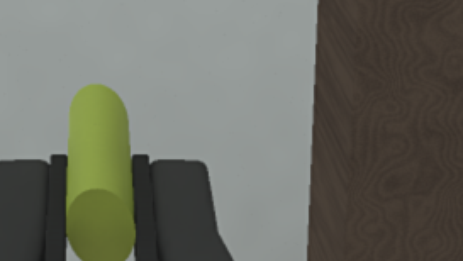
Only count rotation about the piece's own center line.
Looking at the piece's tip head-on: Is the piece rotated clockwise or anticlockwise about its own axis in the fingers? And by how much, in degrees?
Clockwise, 10 deg
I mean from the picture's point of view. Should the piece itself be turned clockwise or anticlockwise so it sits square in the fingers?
Clockwise
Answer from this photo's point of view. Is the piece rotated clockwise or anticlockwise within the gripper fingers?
Anticlockwise
